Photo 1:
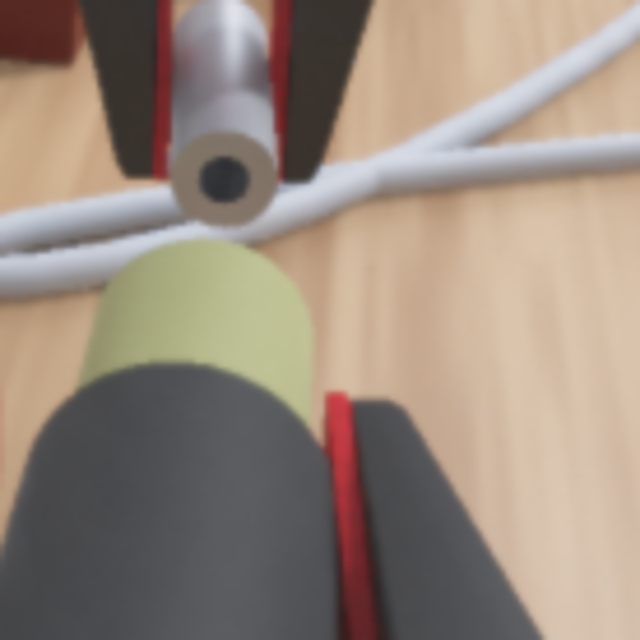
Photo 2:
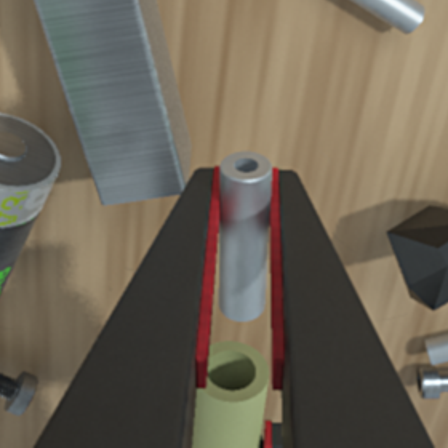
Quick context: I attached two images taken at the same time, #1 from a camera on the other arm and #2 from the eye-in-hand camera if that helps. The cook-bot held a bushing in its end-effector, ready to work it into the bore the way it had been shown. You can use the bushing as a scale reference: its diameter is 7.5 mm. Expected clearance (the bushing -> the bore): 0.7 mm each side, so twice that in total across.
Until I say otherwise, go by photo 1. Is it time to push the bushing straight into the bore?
Not yet. Tilt the bushing's tail end 4° to the right and 3° further from the camera, pivoting on its leading end. Shift the bushing 3.4 mm further from the camera. Then push it straight in.
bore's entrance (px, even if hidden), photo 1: [202, 339]
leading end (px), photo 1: [224, 180]
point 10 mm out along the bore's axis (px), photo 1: [212, 273]
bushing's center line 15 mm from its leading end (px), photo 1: [221, 96]
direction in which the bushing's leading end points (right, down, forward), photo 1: [-0.01, 0.35, -0.94]
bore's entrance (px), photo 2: [231, 370]
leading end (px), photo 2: [241, 303]
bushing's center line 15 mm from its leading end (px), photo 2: [244, 230]
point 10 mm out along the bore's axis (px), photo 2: [236, 326]
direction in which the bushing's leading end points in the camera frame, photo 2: [-0.04, 0.89, 0.46]
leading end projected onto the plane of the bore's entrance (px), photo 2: [231, 385]
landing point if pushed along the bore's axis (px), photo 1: [207, 289]
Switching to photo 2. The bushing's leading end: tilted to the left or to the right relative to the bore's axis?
right
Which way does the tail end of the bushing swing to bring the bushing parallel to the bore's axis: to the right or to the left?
right
